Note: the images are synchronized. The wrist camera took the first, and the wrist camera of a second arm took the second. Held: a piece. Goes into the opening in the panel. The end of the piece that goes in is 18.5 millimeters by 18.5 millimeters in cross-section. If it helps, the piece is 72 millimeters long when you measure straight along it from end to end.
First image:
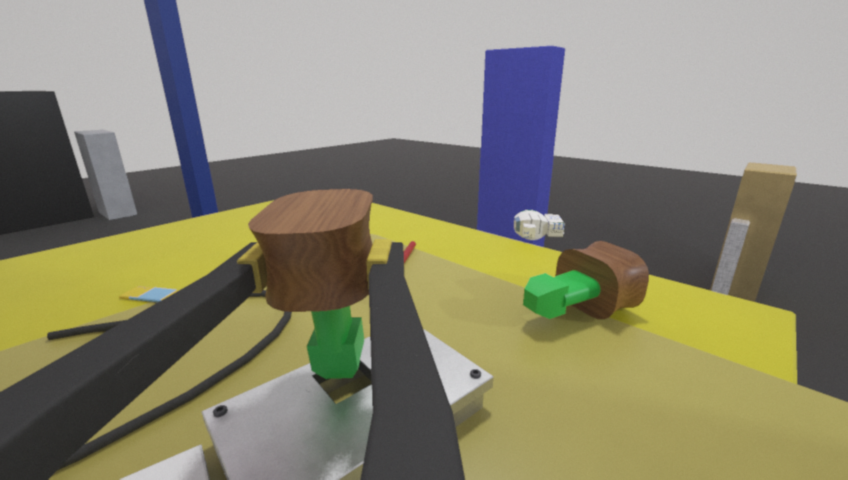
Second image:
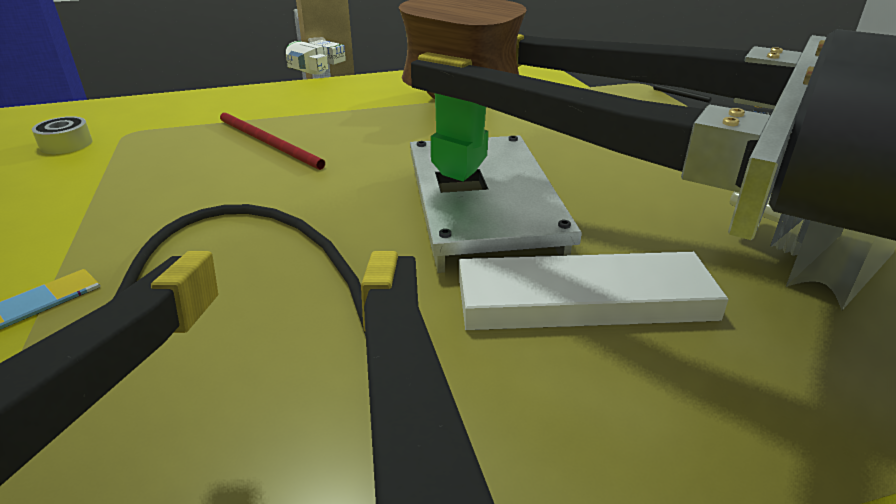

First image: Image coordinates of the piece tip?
[341, 369]
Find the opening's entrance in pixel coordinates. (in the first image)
[346, 377]
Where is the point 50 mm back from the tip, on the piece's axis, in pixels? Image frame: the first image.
[324, 264]
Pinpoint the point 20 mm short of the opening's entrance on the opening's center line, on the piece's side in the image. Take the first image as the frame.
[342, 338]
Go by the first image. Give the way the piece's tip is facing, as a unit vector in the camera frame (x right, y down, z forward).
[0.04, 0.92, 0.39]
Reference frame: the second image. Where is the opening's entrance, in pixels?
[461, 180]
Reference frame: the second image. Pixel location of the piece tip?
[459, 173]
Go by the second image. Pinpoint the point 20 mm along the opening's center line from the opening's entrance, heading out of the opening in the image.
[461, 139]
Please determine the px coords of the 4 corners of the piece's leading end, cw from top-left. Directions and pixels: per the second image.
[442, 174], [455, 165], [475, 171], [463, 181]
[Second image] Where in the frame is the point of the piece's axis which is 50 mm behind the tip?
[461, 64]
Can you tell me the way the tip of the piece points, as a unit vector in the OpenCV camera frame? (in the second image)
[-0.01, 0.80, 0.59]
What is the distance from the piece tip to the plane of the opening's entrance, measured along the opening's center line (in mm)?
4.3 mm
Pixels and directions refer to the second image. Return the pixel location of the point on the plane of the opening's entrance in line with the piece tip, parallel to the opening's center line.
[459, 181]
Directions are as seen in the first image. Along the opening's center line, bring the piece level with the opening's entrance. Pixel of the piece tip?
[342, 377]
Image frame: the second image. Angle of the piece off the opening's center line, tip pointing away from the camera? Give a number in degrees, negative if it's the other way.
3
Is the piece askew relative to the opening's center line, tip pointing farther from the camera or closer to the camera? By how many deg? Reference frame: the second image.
Farther, 3°
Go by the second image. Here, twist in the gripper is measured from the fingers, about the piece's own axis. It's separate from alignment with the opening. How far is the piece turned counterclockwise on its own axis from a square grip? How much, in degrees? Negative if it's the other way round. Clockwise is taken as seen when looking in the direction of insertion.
0
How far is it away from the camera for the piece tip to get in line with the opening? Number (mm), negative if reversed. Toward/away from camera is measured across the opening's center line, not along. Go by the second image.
1.4
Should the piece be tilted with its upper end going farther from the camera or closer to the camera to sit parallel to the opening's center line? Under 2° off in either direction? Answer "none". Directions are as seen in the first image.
none
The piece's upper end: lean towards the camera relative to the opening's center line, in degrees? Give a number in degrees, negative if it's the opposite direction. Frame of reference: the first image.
1
